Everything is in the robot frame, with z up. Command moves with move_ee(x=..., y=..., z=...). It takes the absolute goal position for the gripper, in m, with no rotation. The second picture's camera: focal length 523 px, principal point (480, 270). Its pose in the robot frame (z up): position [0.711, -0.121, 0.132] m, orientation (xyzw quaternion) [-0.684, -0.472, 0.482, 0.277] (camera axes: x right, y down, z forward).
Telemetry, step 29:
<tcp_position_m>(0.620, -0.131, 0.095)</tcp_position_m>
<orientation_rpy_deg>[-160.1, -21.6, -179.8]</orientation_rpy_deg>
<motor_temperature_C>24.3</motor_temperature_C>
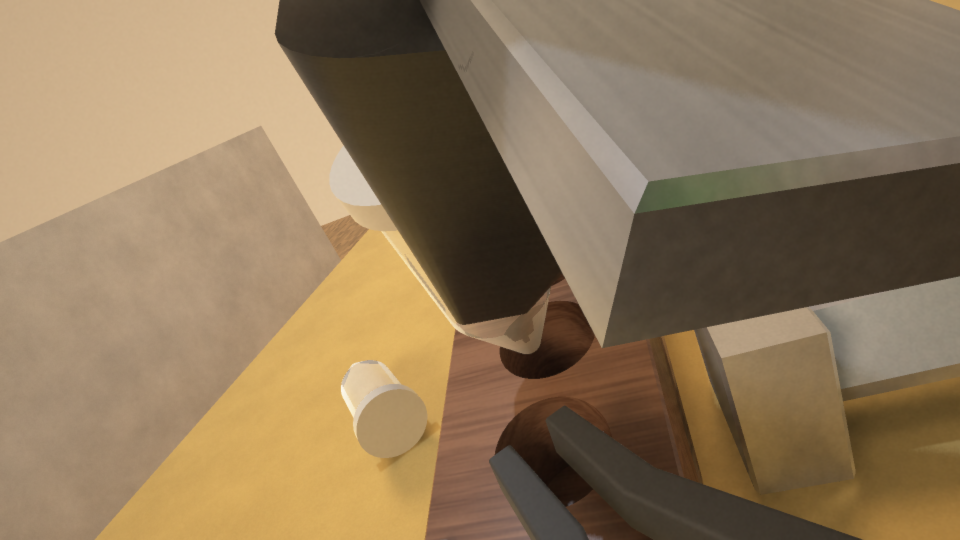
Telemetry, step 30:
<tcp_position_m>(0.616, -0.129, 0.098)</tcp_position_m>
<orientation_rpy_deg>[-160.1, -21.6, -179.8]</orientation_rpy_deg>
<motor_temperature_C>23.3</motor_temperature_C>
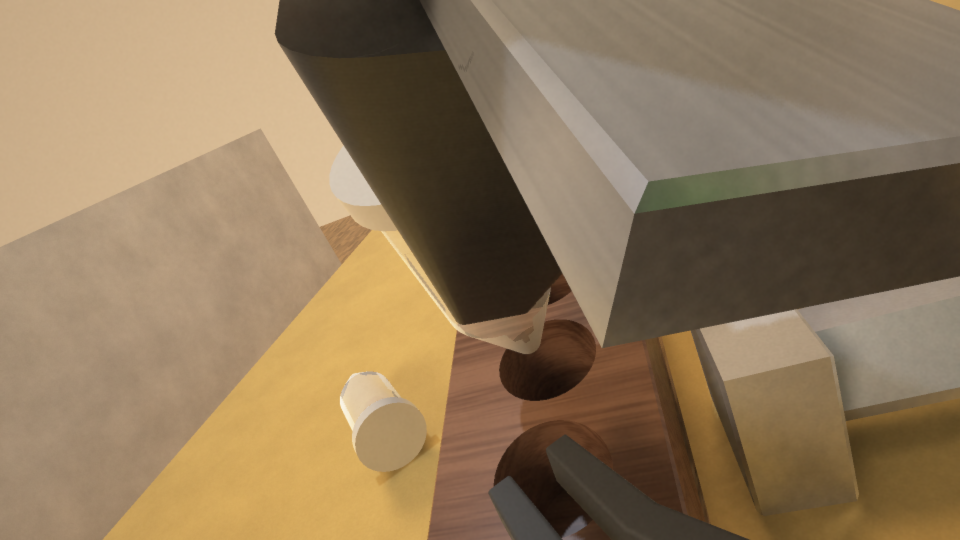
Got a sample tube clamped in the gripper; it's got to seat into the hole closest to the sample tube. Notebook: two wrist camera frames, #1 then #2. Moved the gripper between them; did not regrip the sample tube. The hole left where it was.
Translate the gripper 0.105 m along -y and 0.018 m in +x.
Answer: move_ee(x=0.634, y=-0.234, z=0.098)
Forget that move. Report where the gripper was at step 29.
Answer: (0.620, -0.131, 0.095)
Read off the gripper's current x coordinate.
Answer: 0.616
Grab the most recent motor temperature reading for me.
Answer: 23.3 C
